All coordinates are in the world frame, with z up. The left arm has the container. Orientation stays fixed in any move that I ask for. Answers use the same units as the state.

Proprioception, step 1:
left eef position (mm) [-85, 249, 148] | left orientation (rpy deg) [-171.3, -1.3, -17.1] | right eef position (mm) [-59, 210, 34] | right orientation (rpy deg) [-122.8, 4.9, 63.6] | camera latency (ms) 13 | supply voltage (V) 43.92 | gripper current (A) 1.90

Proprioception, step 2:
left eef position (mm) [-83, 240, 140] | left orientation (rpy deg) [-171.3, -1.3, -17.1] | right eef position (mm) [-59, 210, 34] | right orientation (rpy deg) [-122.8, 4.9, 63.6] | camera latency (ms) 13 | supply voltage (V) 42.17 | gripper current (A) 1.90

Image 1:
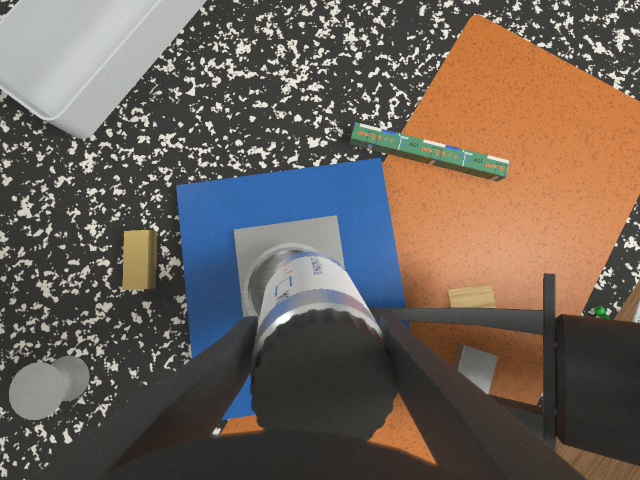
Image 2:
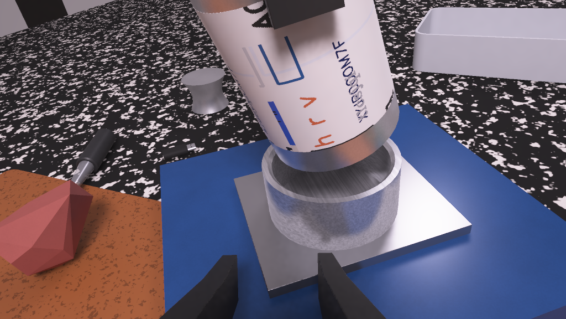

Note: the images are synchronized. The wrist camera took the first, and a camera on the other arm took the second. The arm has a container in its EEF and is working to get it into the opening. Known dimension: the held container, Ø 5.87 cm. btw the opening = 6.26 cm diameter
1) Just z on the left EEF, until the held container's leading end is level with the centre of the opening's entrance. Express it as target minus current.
[0, 0, -27]
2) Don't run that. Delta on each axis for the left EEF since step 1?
[2, -9, -8]
